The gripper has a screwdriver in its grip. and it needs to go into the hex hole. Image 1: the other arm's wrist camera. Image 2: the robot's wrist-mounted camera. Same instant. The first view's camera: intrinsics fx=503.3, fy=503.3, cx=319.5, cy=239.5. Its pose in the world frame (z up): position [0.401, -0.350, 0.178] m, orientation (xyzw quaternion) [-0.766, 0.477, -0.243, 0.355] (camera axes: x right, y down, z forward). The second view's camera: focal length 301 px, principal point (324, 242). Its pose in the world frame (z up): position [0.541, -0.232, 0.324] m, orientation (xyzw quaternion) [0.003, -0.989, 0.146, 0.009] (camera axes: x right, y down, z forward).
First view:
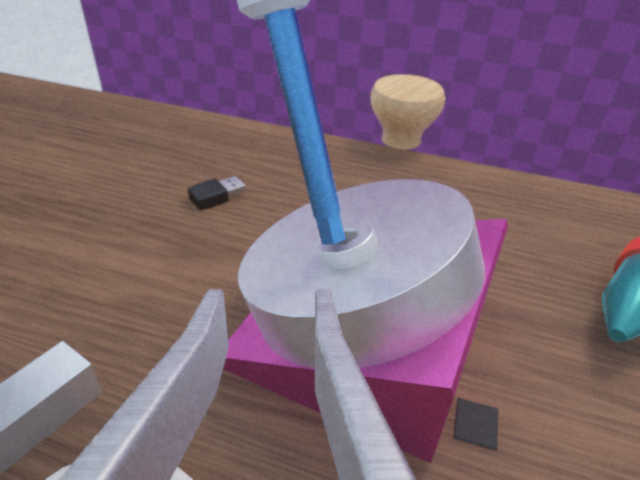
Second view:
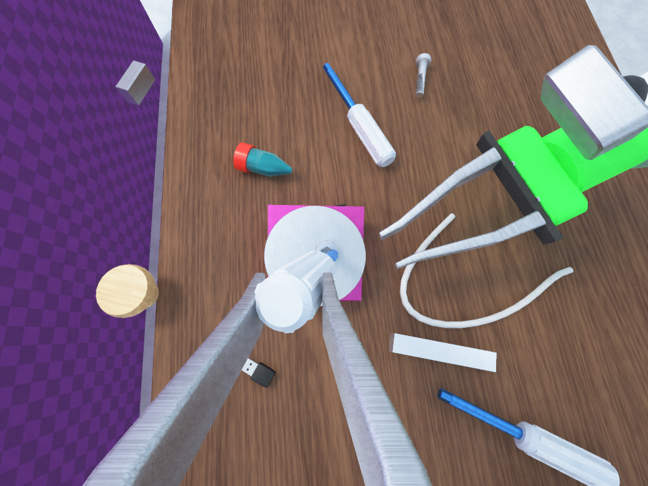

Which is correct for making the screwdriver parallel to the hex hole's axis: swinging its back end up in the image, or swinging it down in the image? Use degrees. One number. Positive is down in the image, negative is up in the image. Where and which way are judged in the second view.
1
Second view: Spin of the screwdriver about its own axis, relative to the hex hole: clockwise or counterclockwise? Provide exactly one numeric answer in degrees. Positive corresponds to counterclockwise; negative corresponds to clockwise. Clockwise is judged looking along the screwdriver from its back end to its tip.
1
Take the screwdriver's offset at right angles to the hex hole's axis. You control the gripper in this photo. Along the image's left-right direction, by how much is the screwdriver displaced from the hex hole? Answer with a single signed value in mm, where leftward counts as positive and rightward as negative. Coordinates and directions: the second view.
-6.1 mm
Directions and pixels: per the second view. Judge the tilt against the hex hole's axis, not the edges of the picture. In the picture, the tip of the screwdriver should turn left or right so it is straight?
left
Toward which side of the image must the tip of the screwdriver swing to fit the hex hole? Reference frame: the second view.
Left
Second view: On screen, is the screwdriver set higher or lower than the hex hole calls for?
lower
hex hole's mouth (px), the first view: (344, 236)
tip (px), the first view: (333, 240)
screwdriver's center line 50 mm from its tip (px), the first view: (299, 96)
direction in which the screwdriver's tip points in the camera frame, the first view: [0.22, 0.91, 0.34]
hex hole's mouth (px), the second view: (326, 253)
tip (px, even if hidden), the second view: (333, 254)
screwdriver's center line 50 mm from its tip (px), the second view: (324, 263)
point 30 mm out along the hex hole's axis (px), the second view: (327, 258)
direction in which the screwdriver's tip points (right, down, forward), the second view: [0.16, -0.08, 0.98]
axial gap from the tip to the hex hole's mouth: 2.2 mm
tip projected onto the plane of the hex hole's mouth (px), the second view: (333, 254)
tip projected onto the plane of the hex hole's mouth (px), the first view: (335, 245)
